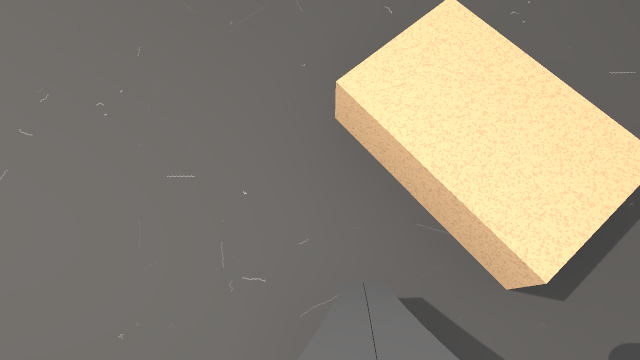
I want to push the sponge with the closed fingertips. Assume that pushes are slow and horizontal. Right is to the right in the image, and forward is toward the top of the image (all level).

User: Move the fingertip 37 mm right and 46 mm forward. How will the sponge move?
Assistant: It slides along with almost no turn.

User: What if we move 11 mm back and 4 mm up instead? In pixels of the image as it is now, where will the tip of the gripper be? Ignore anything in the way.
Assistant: (365, 329)
